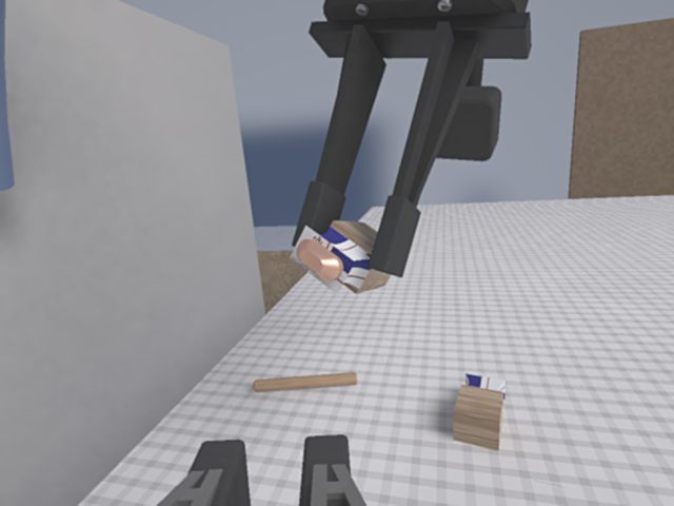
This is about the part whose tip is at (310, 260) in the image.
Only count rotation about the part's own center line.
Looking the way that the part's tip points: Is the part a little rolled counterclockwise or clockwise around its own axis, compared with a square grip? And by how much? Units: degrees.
Counterclockwise, 19°

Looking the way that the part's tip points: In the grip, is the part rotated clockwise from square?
No

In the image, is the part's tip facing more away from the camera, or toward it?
Toward
